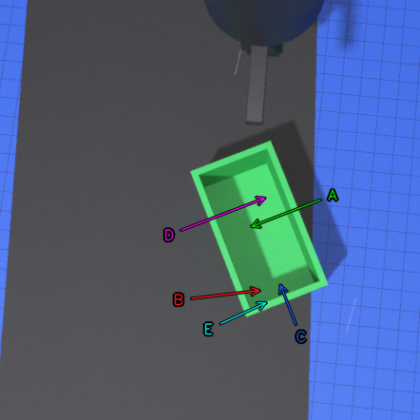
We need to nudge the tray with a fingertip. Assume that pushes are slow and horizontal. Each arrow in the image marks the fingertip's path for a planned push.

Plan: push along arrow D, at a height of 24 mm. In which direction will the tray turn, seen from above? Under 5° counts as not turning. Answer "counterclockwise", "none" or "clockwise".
clockwise

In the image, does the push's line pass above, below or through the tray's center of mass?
Above it

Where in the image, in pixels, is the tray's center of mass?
(258, 232)

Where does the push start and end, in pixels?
From (180, 230) to (264, 198)
